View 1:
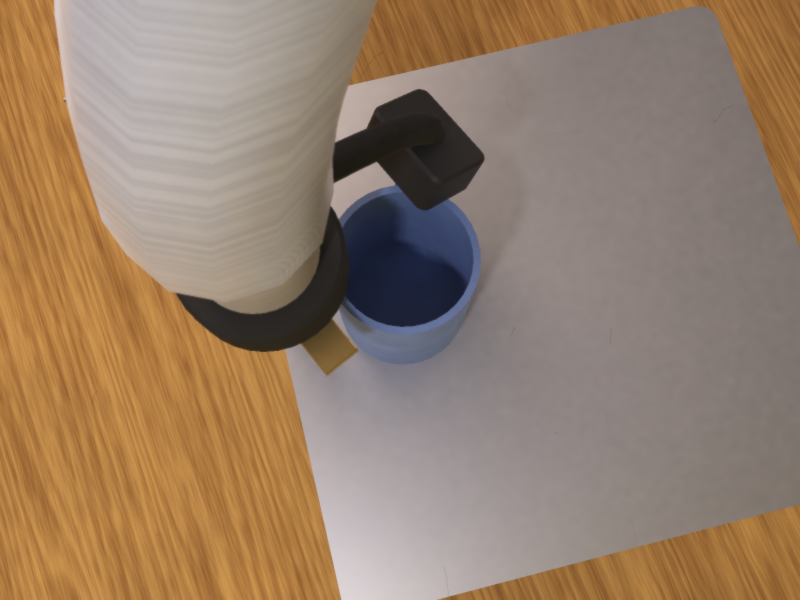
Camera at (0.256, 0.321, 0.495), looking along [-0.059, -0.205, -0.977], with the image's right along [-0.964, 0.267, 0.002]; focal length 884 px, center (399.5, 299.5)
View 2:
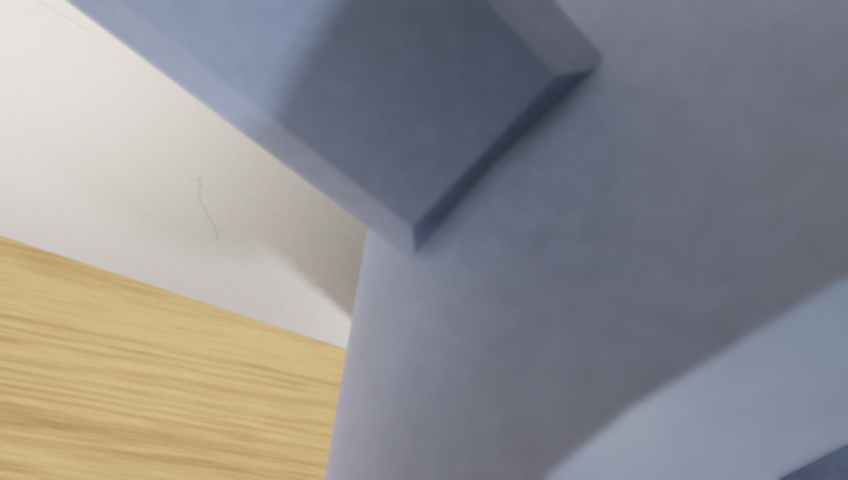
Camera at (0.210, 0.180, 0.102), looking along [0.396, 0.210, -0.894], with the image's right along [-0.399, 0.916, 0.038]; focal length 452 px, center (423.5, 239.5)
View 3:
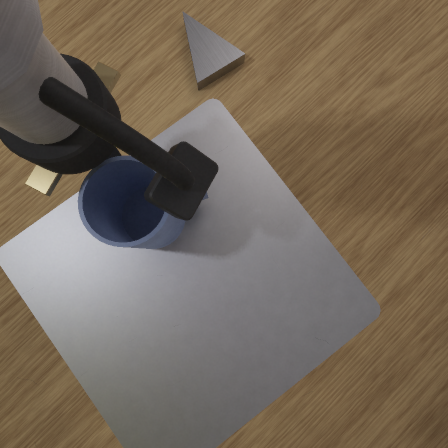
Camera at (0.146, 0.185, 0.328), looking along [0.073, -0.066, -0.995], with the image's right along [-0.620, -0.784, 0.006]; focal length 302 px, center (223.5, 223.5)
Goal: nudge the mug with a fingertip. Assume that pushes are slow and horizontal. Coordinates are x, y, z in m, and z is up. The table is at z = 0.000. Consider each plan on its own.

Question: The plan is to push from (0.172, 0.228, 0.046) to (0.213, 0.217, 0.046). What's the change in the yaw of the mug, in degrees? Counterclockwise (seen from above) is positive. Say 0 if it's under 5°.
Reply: 0

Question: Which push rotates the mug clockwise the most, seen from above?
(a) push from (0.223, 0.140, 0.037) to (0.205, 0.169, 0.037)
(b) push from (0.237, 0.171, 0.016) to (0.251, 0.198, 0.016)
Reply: (a)

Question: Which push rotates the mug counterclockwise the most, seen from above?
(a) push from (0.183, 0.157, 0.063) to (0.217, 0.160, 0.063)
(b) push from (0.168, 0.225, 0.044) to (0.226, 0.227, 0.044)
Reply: (a)
